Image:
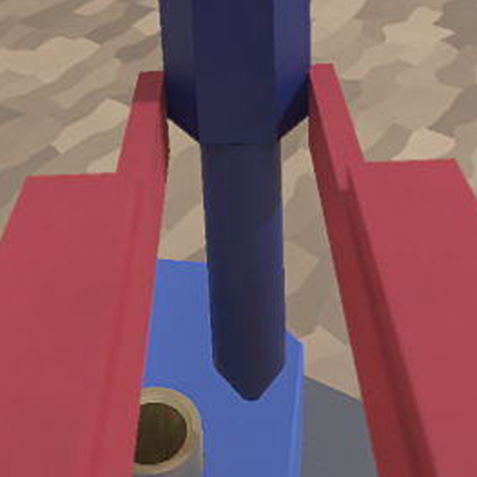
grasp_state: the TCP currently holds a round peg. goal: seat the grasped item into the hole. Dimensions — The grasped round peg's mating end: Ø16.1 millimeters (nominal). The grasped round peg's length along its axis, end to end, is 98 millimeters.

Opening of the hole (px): (151, 428)
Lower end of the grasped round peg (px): (251, 393)
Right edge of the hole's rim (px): (186, 425)
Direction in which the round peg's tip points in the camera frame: [0.05, 0.94, 0.34]
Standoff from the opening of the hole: 12.5 mm
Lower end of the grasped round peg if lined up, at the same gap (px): (147, 392)
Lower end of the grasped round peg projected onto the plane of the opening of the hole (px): (252, 430)
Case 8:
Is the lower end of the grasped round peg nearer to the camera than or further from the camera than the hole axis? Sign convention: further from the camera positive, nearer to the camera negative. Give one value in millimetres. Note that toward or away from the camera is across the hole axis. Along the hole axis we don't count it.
-2.8
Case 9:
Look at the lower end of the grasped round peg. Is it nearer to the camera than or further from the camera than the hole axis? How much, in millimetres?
Nearer, 2.8 mm
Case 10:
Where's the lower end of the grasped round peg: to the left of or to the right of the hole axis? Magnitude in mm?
Right, 23.0 mm
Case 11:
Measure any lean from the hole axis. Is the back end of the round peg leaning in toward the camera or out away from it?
away
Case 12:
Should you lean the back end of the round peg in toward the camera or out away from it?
toward
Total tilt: 10°
